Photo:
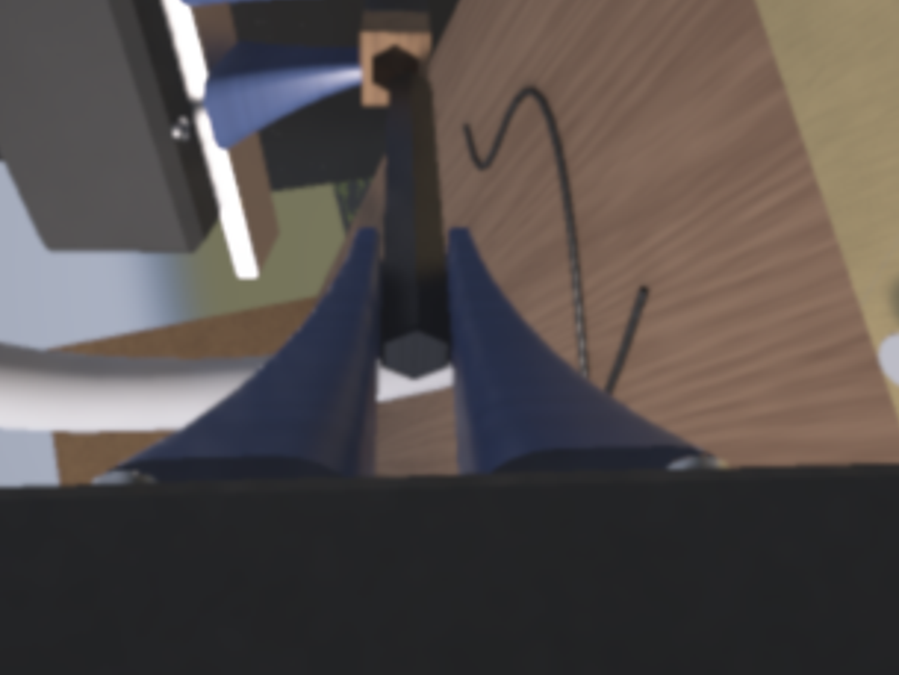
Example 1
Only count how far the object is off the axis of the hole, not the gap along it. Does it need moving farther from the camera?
No.
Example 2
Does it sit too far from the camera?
Yes.
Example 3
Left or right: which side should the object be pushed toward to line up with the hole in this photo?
left
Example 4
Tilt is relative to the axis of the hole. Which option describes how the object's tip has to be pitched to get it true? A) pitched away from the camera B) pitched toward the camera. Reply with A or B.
A
